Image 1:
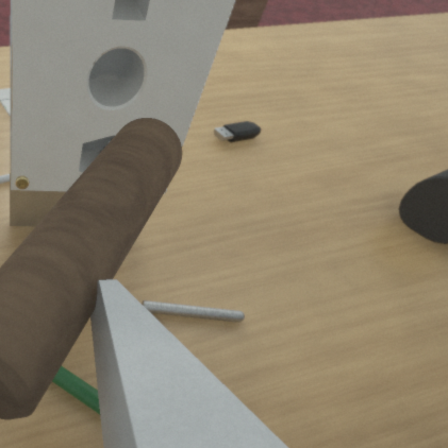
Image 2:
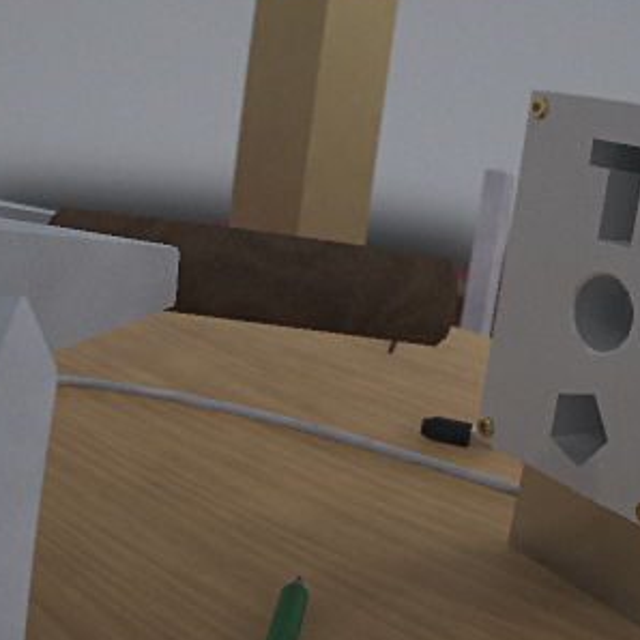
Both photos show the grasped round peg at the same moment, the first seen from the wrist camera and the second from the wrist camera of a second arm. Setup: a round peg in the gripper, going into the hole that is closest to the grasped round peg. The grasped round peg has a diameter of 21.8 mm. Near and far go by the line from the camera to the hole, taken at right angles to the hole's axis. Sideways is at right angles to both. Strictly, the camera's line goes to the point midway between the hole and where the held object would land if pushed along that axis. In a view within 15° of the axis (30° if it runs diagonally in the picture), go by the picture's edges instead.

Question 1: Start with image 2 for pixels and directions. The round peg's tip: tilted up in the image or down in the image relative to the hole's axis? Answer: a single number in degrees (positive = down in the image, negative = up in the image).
9.3
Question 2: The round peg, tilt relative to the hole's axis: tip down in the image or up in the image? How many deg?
Down, 9.3°
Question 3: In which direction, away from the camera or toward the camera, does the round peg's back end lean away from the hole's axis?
Away
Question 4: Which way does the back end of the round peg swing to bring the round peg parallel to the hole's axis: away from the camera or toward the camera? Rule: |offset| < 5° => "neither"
Toward
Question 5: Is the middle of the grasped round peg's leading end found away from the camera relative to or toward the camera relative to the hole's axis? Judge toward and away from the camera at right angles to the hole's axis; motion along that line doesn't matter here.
Toward
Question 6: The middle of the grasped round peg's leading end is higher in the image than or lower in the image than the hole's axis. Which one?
Higher
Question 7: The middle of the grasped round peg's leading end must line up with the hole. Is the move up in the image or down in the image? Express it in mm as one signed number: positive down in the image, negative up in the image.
4
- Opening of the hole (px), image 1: [116, 80]
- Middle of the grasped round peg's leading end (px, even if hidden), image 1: [148, 151]
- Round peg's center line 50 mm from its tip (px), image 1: [83, 240]
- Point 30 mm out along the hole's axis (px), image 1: [129, 116]
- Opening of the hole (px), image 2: [600, 313]
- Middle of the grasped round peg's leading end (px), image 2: [448, 303]
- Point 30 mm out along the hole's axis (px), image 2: [528, 315]
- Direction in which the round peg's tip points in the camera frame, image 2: [0.98, 0.13, 0.15]
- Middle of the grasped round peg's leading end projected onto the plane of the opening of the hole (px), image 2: [603, 301]
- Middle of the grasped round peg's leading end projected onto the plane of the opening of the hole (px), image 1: [119, 70]
